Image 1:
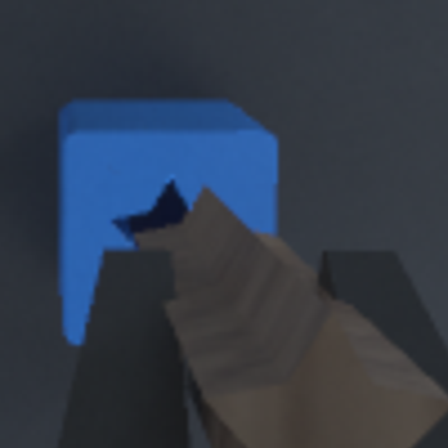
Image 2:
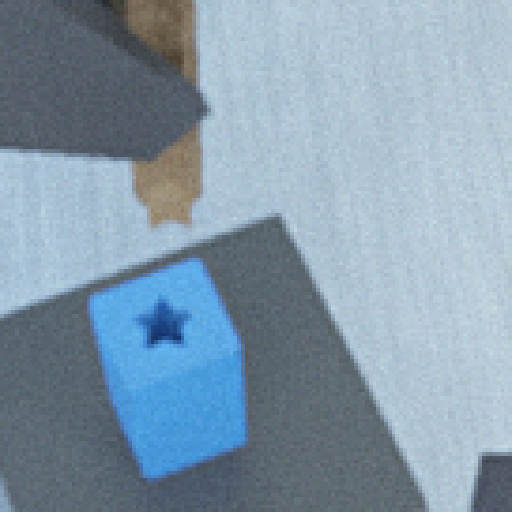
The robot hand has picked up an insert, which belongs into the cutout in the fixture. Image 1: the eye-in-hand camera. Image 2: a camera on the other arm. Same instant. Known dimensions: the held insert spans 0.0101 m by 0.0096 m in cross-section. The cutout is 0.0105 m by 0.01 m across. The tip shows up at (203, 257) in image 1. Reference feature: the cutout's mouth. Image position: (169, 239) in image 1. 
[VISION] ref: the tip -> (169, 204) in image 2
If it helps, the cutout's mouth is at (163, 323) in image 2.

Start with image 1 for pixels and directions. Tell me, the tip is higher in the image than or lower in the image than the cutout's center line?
higher
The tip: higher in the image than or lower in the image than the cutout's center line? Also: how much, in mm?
higher, 3 mm
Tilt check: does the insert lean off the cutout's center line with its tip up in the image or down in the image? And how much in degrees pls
down, 2 degrees
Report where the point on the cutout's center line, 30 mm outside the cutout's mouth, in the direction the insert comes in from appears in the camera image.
(197, 300)
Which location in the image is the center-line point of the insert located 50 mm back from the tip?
(295, 392)
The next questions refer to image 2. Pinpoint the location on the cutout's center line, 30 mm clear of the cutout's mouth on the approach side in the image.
(147, 219)
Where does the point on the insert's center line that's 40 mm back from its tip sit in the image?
(156, 20)
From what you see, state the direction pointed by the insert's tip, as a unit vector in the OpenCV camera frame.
[-0.03, 0.41, 0.91]
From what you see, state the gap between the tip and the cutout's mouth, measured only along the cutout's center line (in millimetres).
32 mm
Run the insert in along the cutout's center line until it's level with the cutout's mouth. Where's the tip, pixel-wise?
(184, 317)
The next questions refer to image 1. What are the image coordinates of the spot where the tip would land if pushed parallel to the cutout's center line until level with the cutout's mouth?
(172, 200)
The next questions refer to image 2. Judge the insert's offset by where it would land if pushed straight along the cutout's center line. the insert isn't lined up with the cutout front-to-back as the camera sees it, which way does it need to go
forward, toward the camera
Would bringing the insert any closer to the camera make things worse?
No
